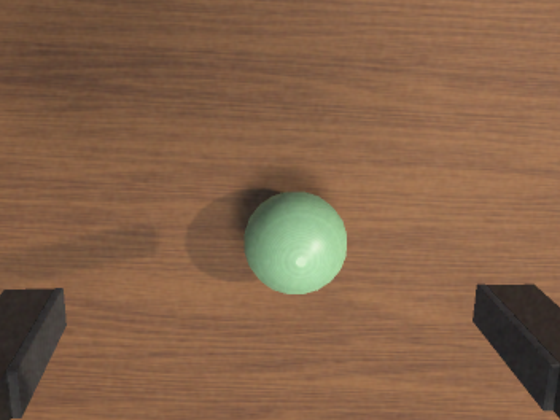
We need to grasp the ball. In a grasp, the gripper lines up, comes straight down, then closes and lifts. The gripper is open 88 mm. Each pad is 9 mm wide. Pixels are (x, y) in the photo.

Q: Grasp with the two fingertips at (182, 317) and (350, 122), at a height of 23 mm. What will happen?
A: It slips out of the fingers as they lift.
